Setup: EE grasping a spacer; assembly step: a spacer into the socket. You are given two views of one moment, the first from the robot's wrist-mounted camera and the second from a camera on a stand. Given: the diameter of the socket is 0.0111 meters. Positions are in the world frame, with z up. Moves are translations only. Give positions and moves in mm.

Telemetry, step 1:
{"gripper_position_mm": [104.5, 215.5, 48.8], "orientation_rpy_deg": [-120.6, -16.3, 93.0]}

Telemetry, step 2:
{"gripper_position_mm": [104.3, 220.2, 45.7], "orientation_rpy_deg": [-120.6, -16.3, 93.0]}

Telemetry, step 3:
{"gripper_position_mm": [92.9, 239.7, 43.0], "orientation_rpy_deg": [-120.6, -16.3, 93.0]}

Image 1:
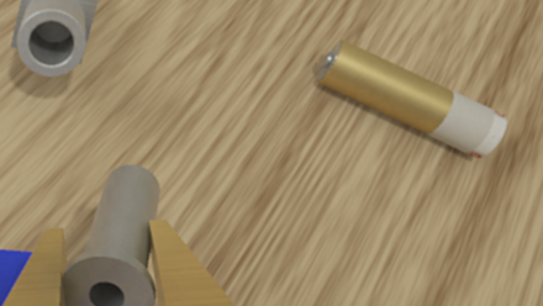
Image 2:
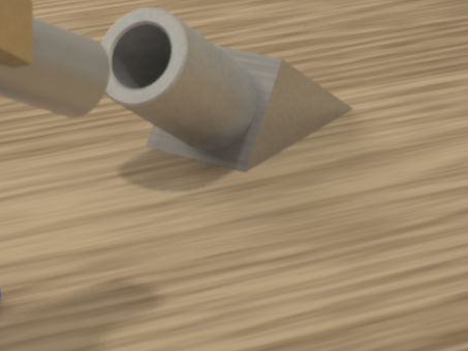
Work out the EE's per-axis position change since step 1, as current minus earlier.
[-11.6, 24.2, -5.8]
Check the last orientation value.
[-120.6, -16.3, 93.0]
